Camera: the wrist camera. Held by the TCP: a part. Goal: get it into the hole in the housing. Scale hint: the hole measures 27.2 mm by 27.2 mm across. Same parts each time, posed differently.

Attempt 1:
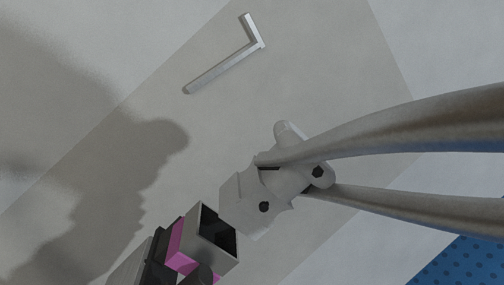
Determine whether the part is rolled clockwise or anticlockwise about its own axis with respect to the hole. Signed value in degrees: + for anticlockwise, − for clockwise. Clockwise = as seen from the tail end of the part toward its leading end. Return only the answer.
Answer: 0
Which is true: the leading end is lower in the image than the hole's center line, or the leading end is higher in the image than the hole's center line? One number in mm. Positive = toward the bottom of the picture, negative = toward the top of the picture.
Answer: 0
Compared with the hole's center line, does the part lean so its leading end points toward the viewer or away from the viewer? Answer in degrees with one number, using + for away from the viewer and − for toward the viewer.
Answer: 0
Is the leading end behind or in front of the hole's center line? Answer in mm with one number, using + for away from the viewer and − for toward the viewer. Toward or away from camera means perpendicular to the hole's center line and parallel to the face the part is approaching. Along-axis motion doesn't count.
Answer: 0

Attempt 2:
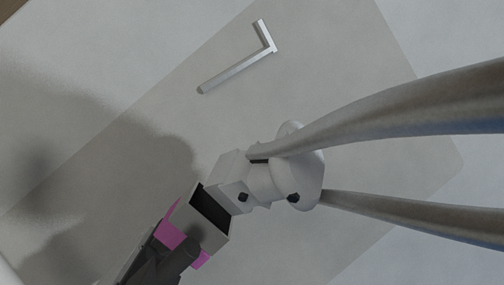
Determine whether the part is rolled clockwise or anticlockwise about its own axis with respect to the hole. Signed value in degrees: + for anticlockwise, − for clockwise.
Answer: 11
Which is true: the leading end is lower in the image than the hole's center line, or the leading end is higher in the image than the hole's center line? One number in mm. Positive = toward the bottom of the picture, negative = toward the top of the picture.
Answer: -4
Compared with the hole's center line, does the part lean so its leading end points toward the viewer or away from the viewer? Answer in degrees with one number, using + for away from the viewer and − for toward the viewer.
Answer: 25
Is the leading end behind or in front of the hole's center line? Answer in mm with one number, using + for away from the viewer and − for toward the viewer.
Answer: 13

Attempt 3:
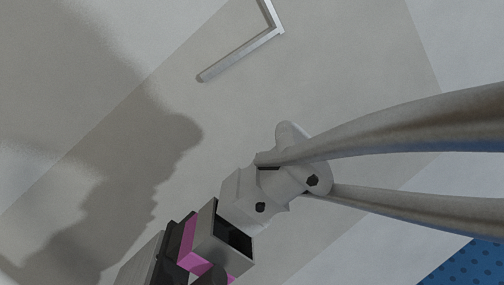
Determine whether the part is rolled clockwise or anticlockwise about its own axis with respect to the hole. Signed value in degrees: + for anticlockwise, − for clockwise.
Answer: -1
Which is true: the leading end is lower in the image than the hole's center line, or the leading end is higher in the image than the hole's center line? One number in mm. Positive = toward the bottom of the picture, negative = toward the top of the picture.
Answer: -7
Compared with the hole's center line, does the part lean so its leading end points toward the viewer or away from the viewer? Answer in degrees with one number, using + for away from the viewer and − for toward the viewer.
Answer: 5
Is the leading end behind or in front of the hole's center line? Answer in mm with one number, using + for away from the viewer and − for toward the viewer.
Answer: 11

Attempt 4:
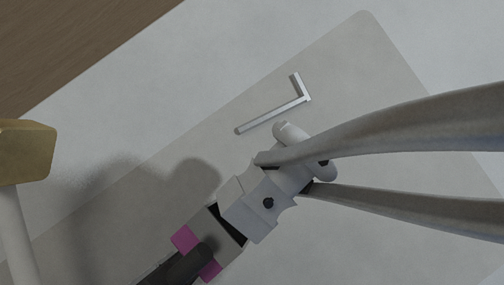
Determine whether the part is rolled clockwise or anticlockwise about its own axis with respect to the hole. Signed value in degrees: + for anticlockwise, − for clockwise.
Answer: 27
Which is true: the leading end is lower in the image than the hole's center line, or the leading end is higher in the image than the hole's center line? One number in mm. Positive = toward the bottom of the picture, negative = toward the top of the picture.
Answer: 0
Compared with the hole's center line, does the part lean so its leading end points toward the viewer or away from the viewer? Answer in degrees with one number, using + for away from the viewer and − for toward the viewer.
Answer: -6
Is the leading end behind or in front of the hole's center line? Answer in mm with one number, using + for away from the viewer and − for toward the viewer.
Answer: -6

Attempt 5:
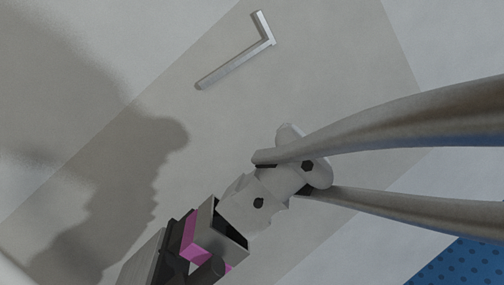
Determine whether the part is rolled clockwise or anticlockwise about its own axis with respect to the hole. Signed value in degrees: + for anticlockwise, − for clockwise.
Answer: -17
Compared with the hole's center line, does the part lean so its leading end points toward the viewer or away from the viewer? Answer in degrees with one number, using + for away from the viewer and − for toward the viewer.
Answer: 0
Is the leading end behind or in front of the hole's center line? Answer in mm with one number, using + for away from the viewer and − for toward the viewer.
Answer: -7

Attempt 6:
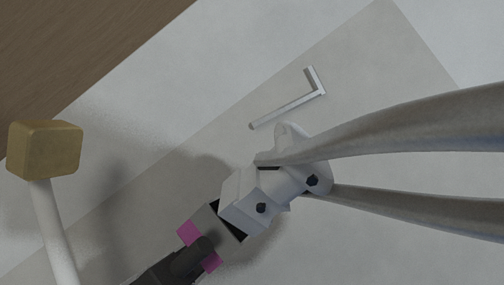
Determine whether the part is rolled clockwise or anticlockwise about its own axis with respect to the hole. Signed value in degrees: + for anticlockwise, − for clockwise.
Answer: 32
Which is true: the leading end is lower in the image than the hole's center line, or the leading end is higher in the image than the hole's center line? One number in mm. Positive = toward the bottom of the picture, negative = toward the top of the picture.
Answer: -2
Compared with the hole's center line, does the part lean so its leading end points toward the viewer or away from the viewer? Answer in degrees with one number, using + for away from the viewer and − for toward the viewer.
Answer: 9
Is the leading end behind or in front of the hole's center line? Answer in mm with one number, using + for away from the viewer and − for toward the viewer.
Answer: -1

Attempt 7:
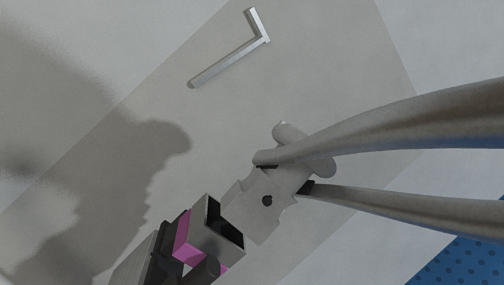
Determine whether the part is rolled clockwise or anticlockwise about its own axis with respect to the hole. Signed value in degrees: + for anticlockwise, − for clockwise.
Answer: -13
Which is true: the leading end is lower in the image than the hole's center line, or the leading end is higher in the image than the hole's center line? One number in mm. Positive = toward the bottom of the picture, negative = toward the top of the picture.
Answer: 5
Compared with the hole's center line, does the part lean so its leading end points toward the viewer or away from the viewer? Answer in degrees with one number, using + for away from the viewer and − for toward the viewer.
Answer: -13
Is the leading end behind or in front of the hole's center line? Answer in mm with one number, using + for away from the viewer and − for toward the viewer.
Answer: -9

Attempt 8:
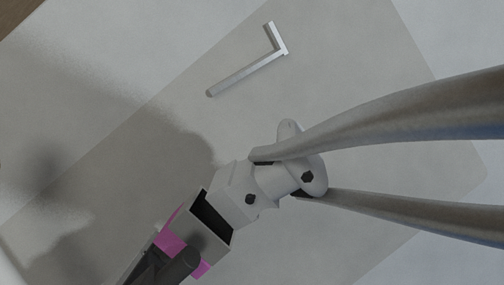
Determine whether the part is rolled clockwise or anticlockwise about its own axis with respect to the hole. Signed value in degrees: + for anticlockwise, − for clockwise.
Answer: 7
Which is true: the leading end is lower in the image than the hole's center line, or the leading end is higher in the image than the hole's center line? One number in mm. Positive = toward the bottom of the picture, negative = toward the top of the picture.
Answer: -2
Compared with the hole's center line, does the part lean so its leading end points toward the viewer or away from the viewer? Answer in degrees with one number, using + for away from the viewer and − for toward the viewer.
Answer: 5
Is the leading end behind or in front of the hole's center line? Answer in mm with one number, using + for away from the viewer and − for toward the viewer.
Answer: 10
